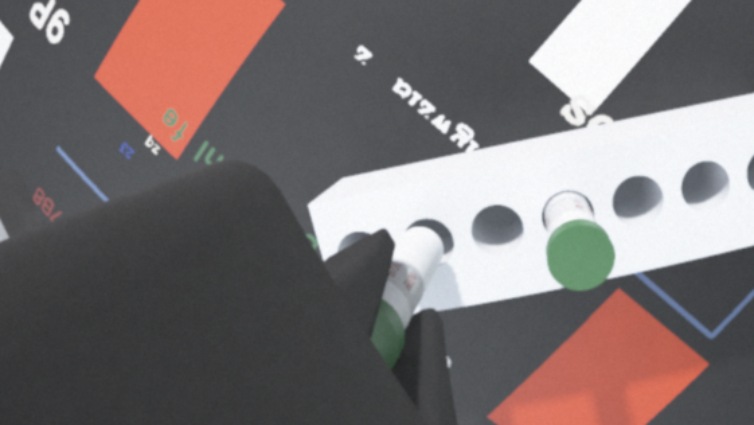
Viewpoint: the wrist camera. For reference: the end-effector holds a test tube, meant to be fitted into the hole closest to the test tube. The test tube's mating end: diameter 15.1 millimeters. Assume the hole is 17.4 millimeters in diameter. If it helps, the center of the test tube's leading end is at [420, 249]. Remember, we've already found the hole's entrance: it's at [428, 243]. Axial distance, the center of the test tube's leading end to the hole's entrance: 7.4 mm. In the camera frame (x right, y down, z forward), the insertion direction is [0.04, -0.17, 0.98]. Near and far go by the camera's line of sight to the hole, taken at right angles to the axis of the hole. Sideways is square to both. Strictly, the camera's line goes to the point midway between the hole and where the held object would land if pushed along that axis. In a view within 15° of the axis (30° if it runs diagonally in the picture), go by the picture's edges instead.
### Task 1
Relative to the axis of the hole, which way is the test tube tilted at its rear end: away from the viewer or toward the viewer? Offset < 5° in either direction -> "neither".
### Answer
neither

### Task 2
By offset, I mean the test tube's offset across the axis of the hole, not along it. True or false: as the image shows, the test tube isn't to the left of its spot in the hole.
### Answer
False

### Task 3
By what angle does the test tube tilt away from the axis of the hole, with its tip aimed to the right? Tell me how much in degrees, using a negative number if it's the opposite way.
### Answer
2.9

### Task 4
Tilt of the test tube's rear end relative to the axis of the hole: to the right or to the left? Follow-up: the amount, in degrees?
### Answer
left, 2.9°
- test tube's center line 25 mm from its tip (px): [405, 271]
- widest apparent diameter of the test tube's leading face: 42 px
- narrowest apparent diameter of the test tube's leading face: 40 px
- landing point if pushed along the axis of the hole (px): [424, 242]
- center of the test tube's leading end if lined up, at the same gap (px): [424, 250]
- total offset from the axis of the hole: 1.3 mm
